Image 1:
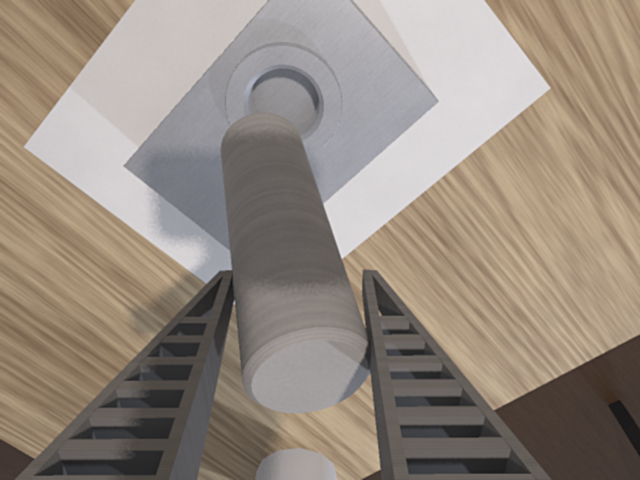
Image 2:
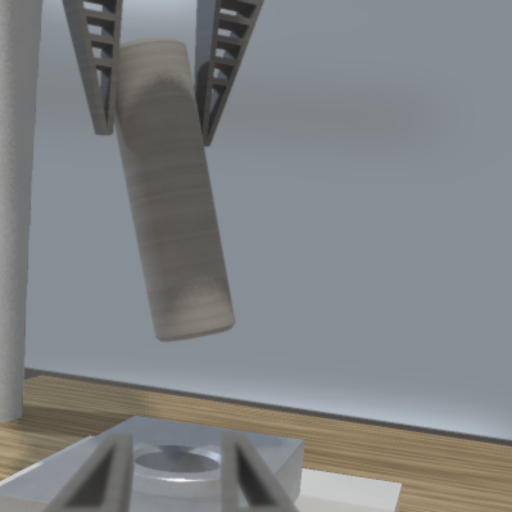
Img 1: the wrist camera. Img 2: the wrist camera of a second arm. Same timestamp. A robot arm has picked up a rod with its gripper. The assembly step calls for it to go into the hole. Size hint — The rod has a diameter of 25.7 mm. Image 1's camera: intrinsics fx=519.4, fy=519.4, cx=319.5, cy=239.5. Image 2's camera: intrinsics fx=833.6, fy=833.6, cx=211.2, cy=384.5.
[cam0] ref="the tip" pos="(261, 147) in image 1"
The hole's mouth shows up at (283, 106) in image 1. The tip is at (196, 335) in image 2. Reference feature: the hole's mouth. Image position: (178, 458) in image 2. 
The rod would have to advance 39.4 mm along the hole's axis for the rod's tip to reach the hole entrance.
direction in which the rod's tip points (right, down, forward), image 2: [0.18, 0.98, 0.13]
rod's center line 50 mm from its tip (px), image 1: (283, 250)
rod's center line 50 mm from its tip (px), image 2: (166, 175)
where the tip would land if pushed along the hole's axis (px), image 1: (271, 111)
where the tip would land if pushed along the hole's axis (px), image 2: (188, 455)
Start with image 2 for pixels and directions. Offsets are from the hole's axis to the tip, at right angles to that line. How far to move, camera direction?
4 mm toward the camera.
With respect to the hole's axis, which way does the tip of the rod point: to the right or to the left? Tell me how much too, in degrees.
right, 14 degrees
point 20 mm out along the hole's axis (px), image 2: (182, 397)
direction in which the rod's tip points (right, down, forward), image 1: [-0.19, -0.63, 0.75]
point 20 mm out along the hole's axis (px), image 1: (280, 122)
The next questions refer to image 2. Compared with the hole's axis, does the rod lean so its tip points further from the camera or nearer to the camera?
nearer
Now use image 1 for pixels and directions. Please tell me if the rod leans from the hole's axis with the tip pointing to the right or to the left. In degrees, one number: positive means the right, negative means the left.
-13
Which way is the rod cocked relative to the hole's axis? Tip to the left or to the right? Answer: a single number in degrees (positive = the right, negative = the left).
-13
